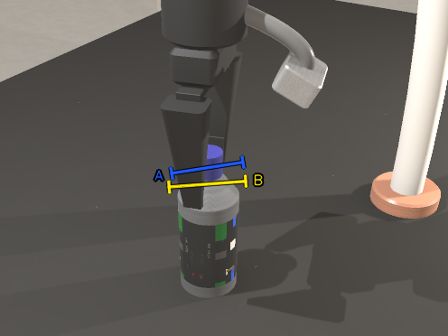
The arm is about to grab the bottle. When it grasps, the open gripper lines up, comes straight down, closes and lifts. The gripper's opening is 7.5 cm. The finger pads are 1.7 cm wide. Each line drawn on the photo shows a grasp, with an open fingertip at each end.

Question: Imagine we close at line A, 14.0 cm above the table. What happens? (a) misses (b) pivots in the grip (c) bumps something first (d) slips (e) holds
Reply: e
